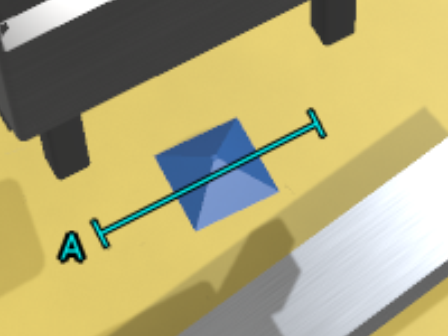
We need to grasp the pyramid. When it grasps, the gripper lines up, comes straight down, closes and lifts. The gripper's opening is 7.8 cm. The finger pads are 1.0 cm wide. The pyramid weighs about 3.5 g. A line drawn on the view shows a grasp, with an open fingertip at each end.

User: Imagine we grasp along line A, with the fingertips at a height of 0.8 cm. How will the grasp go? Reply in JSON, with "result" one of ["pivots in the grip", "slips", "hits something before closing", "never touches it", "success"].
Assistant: {"result": "slips"}
